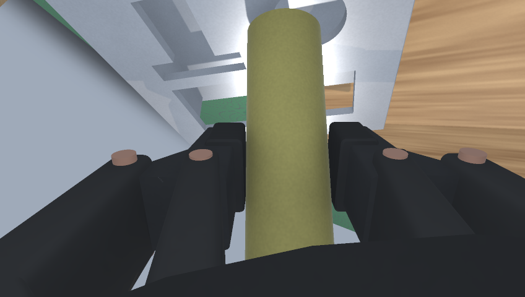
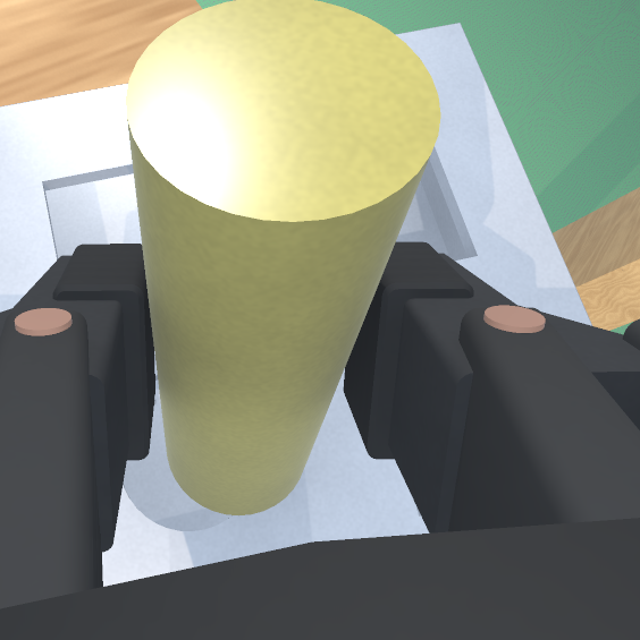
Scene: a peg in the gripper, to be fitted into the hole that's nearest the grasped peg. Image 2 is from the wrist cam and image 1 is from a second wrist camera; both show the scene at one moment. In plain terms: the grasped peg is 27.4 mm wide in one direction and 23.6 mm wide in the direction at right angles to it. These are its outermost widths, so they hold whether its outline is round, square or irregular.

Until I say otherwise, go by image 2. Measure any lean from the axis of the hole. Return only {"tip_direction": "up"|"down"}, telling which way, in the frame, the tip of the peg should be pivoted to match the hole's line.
{"tip_direction": "up"}

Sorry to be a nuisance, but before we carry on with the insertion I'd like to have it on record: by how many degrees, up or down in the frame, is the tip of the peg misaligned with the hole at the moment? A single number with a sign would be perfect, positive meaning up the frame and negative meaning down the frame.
-11.2°

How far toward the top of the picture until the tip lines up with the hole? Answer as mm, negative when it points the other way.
-2

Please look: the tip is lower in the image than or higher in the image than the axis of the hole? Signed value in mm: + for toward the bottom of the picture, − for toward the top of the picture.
-2

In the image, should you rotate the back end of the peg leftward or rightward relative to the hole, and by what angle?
Rightward, 1.8°

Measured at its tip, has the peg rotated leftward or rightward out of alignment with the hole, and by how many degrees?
Rightward, 1.8°

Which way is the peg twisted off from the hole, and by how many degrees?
Clockwise, 13.3°

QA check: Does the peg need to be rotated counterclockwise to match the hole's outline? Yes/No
Yes

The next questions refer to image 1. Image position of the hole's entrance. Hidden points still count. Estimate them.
[308, 20]

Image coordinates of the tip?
[283, 34]

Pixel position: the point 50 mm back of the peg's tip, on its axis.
[287, 188]

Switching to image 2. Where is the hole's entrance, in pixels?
[188, 459]

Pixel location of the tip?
[236, 445]

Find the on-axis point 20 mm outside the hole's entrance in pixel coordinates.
[191, 441]

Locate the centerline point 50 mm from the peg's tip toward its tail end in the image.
[256, 288]

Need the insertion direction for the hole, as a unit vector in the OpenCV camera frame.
[-0.02, 0.33, 0.94]

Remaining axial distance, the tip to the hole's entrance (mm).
4 mm

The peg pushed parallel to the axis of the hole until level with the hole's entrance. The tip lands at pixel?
[234, 448]

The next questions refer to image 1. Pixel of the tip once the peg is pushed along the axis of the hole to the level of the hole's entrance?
[283, 24]

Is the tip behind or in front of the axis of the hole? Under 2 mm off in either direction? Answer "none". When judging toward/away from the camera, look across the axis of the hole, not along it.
none

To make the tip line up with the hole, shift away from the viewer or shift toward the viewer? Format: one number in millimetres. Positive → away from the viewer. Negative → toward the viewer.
-1
